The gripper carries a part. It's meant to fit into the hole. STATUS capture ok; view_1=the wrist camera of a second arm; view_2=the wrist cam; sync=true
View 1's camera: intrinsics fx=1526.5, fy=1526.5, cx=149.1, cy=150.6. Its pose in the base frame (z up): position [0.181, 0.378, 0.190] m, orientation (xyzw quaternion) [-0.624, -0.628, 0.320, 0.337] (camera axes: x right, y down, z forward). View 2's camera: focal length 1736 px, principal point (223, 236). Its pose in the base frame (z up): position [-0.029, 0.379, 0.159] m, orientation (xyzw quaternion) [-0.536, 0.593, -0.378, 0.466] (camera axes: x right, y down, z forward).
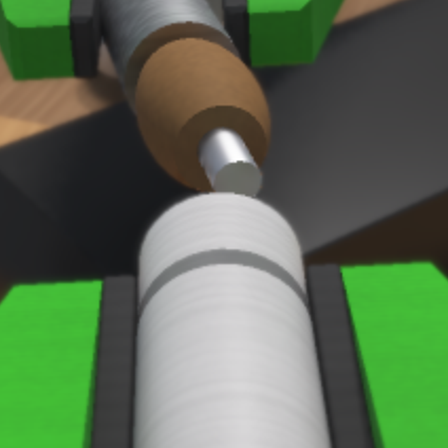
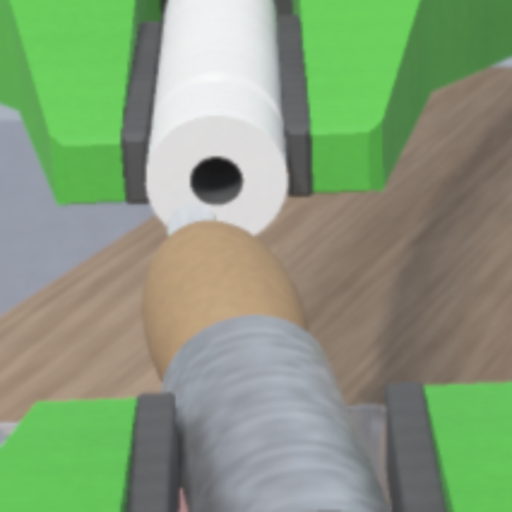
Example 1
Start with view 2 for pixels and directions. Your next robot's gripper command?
Tilt the part's rear end 10° to the left, pivoting on its tip. Shift the part 1.7 mm to the right and 0.8 mm further from the camera. Then slide it straight in.
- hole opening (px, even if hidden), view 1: (220, 264)
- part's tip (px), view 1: (237, 182)
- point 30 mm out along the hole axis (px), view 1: (209, 87)
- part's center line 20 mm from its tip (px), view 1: (188, 88)
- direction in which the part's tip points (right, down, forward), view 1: [0.15, 0.38, -0.91]
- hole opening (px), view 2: (216, 181)
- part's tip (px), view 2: (191, 225)
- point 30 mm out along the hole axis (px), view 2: (211, 375)
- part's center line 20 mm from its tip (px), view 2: (239, 370)
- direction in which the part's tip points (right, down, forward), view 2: [-0.16, -0.45, 0.88]
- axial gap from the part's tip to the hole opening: 10.0 mm
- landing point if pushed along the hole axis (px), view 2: (194, 170)
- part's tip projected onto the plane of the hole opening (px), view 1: (243, 250)
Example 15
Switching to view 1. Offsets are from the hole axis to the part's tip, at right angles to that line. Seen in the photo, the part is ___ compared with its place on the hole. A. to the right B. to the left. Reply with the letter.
A
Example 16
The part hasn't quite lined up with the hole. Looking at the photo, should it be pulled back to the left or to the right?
It should be pulled back to the left.
